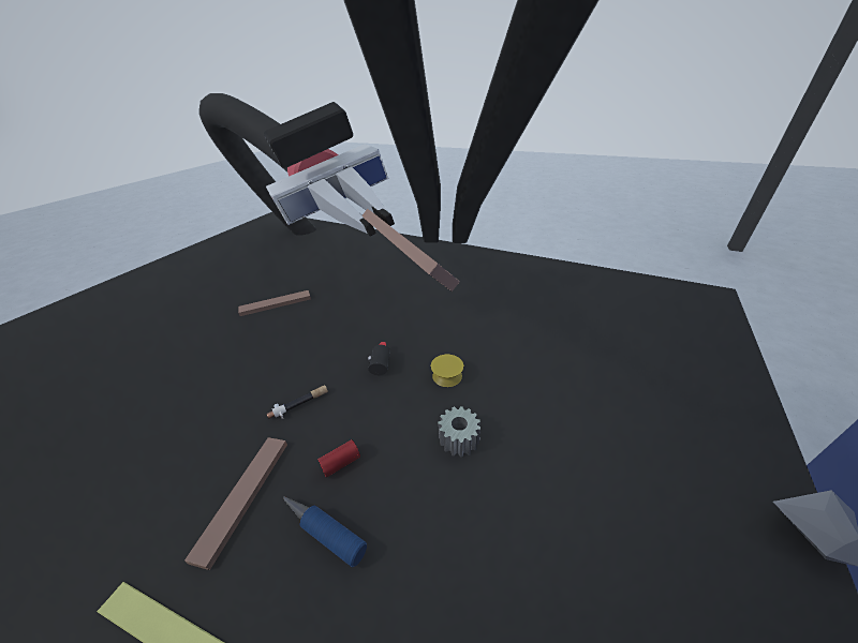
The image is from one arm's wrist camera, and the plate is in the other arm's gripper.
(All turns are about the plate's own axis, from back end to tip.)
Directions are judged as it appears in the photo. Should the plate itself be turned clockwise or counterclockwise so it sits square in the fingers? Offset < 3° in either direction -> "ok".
Clockwise
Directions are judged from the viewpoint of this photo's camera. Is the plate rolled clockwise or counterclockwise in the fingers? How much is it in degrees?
28° counterclockwise
